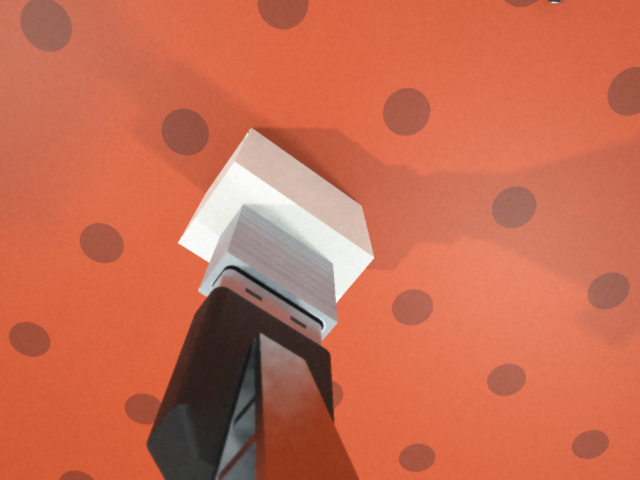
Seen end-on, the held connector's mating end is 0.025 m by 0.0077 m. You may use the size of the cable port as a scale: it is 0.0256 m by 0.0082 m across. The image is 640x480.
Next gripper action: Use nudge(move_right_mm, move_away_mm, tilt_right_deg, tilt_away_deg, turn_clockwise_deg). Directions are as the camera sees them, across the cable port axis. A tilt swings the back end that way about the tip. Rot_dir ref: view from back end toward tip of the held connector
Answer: nudge(0.2, 0.0, 0, 0, 0)
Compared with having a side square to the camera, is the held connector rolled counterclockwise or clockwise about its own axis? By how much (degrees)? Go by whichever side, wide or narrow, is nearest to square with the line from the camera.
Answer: Clockwise, 27°
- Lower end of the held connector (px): [267, 309]
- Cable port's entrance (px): [268, 307]
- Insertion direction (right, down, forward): [-0.01, -0.38, 0.92]
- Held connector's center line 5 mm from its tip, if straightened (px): [265, 321]
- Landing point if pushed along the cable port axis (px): [267, 307]
